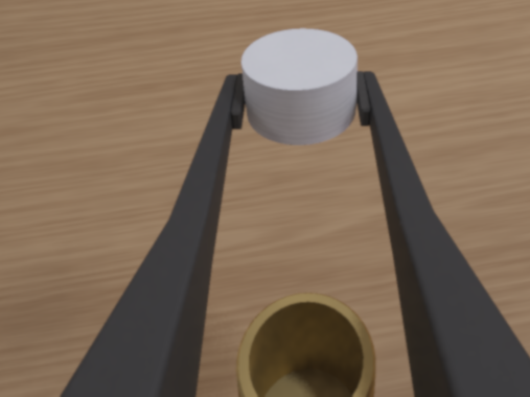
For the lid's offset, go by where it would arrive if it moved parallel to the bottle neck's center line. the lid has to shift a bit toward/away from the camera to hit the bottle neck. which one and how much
toward, 47 mm
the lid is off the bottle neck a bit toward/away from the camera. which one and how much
away, 47 mm
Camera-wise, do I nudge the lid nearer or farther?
nearer
